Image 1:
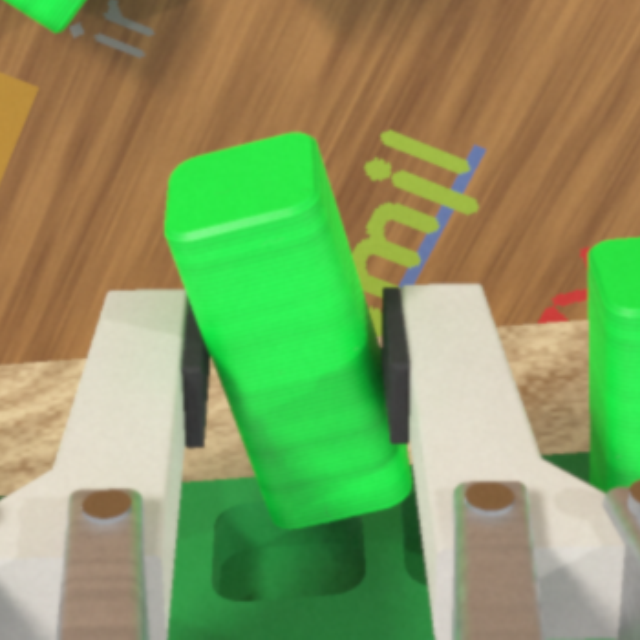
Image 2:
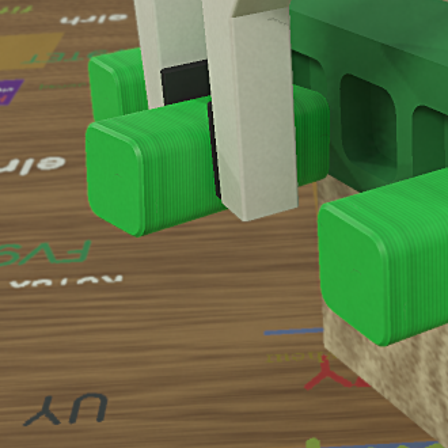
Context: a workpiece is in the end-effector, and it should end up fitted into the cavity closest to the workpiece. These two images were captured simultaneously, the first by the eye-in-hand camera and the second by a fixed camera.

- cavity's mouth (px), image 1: [288, 547]
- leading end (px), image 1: [340, 472]
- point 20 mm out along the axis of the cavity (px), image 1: [274, 413]
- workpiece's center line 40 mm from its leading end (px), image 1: [248, 203]
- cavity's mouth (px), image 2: [367, 127]
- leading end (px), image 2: [300, 128]
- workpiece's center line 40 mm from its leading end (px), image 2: [126, 176]
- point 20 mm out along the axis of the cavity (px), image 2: [277, 150]
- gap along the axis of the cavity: 11 mm
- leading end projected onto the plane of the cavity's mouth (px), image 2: [346, 117]
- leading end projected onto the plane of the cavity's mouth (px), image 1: [346, 542]

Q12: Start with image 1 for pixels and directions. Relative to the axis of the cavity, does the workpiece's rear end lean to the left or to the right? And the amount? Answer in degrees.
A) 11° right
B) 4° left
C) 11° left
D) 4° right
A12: C

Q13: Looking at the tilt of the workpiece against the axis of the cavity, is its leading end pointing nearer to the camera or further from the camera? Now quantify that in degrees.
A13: further, 4°

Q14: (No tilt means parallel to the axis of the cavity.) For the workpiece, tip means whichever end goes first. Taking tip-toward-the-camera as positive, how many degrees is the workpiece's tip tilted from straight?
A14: -4 degrees

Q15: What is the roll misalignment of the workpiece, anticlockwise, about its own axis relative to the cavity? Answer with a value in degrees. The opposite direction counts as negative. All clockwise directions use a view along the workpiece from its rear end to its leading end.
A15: 0

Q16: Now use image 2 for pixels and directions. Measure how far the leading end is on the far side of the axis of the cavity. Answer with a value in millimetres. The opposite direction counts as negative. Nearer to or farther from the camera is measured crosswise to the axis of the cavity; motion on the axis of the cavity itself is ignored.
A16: +7

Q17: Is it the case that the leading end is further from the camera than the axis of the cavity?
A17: yes
